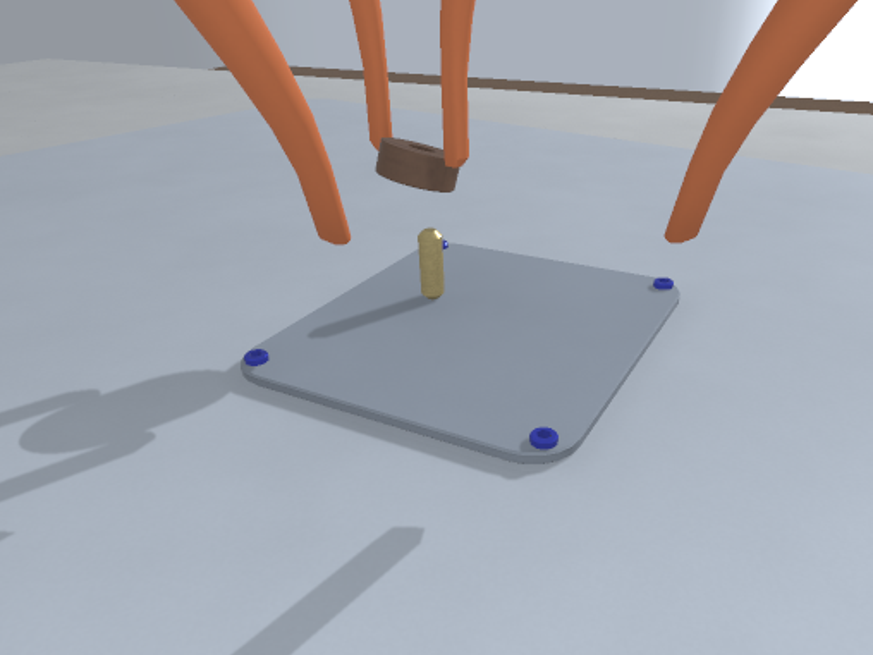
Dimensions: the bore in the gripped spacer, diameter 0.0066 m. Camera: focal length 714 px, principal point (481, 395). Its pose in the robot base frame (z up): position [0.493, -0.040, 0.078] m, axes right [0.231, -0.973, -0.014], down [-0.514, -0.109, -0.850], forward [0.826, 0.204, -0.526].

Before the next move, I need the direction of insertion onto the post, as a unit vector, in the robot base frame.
[0.00, 0.00, -1.00]
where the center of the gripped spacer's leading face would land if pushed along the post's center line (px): (418, 234)
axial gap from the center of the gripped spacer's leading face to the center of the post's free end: 0.0129 m
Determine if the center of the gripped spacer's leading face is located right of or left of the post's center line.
left
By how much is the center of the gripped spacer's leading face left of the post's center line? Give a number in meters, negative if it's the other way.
0.0028
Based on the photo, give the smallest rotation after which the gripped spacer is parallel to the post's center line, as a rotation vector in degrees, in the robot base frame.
[-13, -10, 0]
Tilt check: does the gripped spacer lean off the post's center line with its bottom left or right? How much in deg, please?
left, 15.5°
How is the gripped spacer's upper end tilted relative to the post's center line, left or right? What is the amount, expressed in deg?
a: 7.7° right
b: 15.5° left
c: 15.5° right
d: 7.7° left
c
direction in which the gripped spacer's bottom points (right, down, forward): [-0.24, 0.88, 0.41]
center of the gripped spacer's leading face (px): (415, 180)
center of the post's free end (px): (429, 229)
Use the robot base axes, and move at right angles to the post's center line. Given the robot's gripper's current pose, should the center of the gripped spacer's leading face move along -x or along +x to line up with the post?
+x
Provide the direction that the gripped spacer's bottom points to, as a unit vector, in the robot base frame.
[-0.17, 0.22, -0.96]
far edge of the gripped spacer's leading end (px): (414, 174)
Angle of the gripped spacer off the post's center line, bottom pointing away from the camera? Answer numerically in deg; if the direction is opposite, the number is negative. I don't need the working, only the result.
-5.6
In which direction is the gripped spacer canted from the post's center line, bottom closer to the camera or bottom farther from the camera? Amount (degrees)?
closer, 5.6°
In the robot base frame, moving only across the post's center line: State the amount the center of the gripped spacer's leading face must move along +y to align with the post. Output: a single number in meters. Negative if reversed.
-0.0017
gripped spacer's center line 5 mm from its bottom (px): (419, 159)
